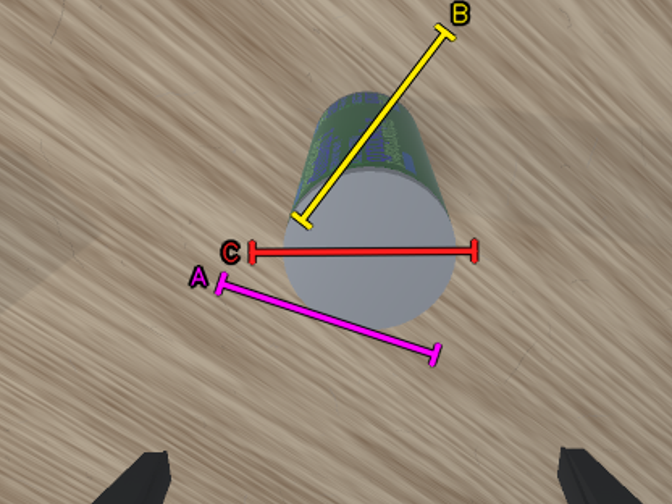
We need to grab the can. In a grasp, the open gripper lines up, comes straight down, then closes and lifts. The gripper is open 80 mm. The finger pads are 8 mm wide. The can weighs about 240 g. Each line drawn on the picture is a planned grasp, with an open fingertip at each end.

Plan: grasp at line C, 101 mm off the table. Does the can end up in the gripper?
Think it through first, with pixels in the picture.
Open fingertips: (252, 252) and (474, 251)
Way in: clear.
The fingers overlap it by 33 mm from their tips.
Width at the pads: 50 mm
Once gripped, the pads press on it about 5° from head-on.
Weight: about 240 g
Center of mass: (367, 186), 14 mm horizontally from the middle of where it's gripped
The pads can hold that.
Answer: Yes
